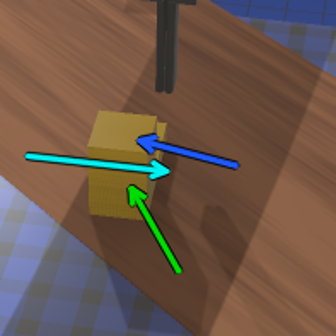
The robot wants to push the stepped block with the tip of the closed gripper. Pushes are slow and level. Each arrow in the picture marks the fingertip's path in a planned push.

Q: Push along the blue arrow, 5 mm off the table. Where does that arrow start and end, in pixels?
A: From [236, 165] to [140, 140]

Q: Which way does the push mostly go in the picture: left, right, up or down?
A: left

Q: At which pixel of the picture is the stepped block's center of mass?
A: [125, 161]

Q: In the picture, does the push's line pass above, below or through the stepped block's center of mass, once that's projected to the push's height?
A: Above it

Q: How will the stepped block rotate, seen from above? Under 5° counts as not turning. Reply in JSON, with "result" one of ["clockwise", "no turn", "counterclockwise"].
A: {"result": "counterclockwise"}
